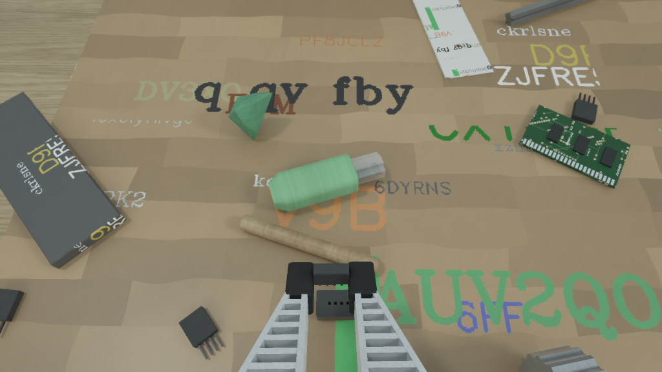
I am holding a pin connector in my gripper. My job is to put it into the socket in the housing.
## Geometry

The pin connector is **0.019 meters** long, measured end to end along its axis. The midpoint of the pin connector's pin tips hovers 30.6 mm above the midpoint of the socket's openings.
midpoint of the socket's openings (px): (338, 303)
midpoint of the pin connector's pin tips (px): (330, 284)
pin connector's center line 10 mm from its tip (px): (330, 276)
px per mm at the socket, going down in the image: 2.4
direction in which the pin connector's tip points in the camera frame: [-0.01, 0.47, 0.88]
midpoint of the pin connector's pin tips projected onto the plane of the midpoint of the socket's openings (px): (330, 303)
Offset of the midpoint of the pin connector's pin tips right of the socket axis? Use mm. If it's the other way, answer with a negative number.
-3.3
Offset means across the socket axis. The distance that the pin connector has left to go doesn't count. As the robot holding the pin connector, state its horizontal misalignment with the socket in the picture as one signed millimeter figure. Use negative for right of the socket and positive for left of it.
+3.3 mm
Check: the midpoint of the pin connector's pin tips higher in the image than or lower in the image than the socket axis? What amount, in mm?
0.1 mm lower
